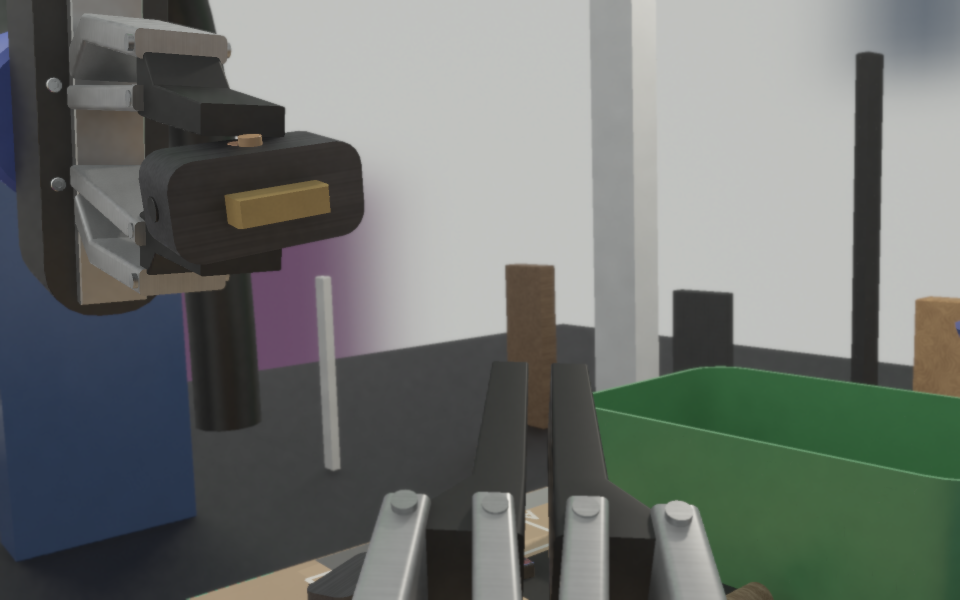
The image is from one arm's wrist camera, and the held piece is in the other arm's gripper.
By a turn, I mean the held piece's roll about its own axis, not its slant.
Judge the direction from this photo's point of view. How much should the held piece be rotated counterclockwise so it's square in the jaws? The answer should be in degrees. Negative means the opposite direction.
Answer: -8
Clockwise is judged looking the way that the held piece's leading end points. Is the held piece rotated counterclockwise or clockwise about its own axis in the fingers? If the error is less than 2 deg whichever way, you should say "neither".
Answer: clockwise
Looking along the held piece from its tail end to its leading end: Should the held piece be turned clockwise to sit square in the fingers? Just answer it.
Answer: no
